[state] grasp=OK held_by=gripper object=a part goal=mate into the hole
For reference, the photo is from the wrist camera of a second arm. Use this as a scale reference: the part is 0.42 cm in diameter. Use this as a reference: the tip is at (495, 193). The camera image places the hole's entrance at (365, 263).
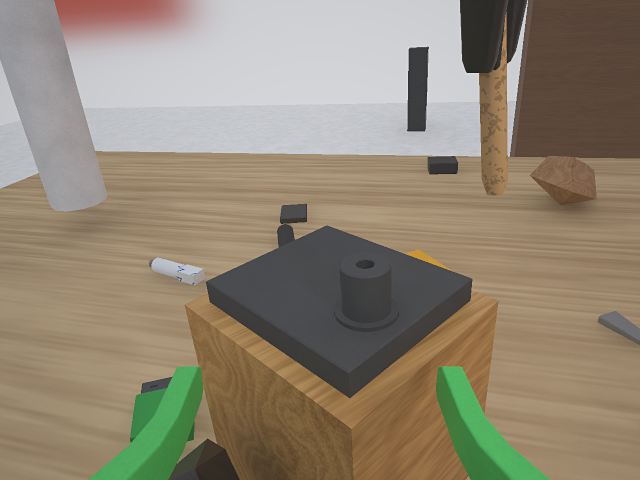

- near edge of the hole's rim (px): (364, 268)
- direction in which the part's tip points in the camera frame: [0.13, 0.95, 0.29]
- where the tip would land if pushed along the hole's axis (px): (481, 322)
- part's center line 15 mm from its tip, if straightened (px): (504, 105)

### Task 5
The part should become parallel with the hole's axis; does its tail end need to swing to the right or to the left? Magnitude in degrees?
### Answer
right, 5 degrees

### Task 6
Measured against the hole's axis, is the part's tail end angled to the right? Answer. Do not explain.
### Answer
no

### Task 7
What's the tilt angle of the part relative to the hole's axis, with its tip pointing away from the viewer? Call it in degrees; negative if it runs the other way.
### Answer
-8

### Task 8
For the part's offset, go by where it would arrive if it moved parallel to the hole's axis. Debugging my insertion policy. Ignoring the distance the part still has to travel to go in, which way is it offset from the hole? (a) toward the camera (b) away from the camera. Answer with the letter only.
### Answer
a

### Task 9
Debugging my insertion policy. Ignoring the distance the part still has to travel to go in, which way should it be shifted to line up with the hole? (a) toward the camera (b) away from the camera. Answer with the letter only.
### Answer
b
